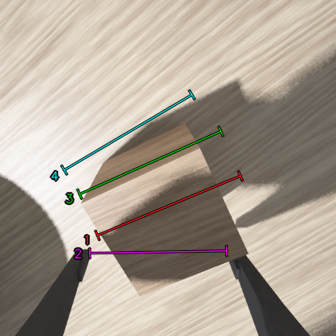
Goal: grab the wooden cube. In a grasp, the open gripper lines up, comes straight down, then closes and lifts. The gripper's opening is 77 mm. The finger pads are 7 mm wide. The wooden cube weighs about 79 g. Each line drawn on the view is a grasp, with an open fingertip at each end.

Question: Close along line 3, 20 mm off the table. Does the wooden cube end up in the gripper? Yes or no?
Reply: Yes
